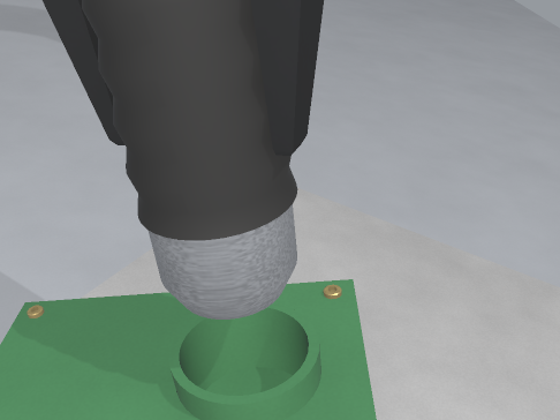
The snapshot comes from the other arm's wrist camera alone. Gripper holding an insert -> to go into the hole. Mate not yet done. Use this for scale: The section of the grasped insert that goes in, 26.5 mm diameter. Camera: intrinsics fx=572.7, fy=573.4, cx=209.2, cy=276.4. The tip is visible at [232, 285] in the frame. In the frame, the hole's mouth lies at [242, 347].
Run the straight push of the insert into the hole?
Yes. It's lined up and straight, so slide it straight in.
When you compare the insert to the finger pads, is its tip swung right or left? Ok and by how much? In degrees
0°
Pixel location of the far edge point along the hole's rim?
[235, 307]
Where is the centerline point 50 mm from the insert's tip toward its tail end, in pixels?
[184, 14]
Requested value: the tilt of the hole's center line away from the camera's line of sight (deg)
48°
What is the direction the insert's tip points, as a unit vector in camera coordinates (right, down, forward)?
[0.16, 0.81, 0.56]
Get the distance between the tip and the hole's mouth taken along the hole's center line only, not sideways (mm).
16.3 mm
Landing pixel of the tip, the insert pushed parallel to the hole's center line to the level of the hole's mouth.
[242, 347]
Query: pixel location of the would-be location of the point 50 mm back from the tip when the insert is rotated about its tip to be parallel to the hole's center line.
[184, 14]
